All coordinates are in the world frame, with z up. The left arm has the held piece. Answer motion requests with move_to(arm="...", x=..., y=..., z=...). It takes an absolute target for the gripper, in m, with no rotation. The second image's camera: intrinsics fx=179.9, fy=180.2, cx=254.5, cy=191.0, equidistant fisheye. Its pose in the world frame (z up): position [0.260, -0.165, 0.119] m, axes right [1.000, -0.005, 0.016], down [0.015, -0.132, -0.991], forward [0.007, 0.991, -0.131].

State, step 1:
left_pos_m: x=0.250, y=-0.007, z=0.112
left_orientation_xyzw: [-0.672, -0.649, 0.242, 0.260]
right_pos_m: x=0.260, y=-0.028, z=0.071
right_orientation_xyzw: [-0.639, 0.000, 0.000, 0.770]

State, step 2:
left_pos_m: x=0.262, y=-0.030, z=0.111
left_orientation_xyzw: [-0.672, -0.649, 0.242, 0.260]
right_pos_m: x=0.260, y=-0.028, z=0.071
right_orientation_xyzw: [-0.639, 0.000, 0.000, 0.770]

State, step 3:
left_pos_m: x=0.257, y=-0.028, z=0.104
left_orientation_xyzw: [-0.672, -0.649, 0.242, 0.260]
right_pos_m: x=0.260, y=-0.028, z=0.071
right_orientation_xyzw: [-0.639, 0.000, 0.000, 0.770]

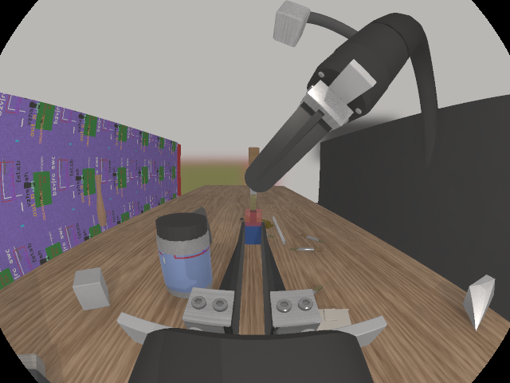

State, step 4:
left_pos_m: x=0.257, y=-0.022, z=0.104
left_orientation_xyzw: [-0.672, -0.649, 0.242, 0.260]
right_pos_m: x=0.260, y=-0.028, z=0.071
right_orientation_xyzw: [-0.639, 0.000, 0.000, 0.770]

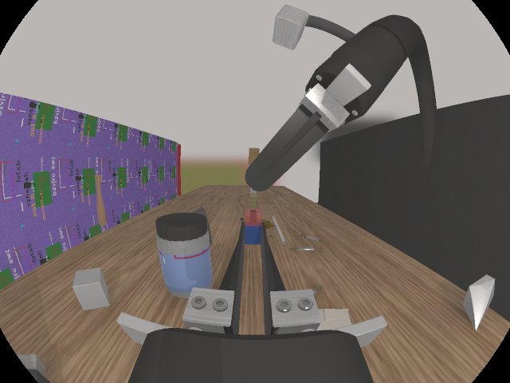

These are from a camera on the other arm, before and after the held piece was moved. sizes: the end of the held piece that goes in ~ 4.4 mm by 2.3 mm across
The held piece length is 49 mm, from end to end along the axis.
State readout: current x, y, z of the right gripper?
x=0.260, y=-0.028, z=0.071
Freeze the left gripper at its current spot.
move_to(arm="left", x=0.257, y=-0.022, z=0.104)
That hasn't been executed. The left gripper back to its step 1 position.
move_to(arm="left", x=0.250, y=-0.007, z=0.112)
